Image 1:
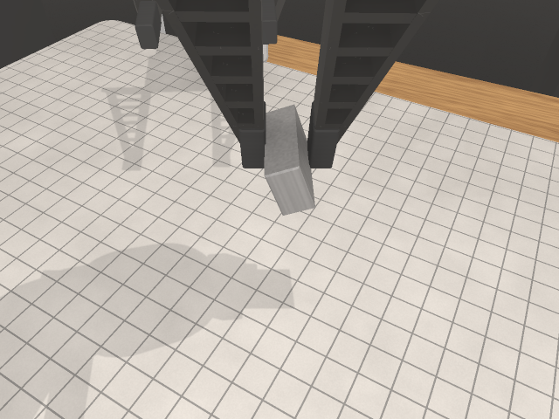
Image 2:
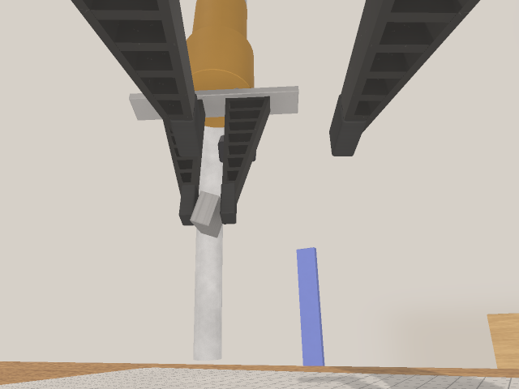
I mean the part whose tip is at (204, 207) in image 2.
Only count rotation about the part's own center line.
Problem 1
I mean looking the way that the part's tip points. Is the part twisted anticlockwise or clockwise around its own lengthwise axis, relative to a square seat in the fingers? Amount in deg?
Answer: Anticlockwise, 19°
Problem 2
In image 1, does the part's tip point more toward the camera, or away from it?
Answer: Away
